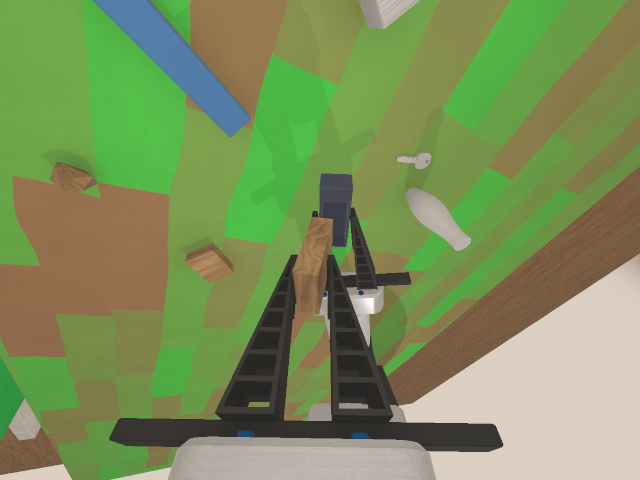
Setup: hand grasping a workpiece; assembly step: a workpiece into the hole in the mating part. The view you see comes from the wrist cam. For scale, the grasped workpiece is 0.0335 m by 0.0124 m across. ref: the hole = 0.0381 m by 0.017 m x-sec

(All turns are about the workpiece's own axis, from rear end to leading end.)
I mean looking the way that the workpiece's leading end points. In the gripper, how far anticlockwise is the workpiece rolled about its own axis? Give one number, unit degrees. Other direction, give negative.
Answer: 0
